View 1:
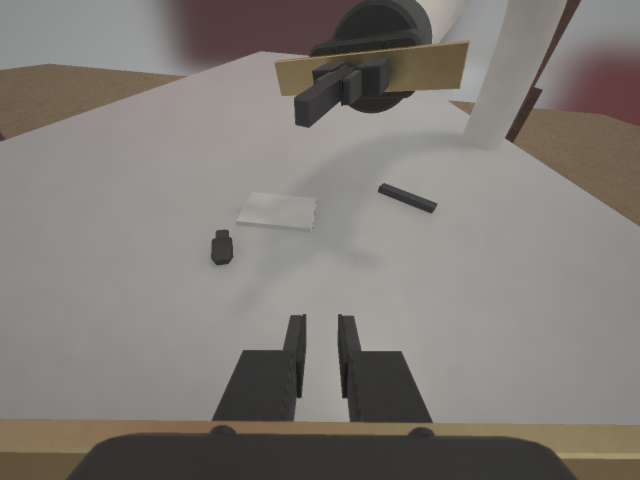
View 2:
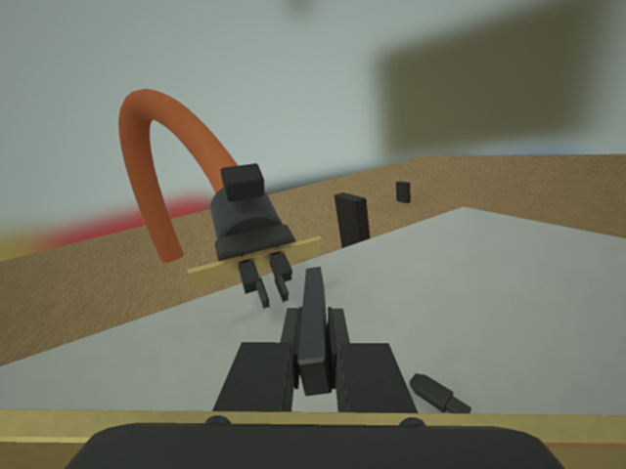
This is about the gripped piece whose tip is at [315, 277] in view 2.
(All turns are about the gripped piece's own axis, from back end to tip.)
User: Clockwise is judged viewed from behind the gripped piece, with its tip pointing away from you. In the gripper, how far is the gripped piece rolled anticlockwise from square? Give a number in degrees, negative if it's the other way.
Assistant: 10
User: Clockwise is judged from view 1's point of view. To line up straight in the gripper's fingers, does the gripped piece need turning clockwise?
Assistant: No
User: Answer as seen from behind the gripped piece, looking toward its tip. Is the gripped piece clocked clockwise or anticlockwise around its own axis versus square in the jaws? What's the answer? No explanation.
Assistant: Anticlockwise
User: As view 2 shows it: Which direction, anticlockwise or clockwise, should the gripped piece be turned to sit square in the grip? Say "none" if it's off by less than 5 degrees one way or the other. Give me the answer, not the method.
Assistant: Clockwise
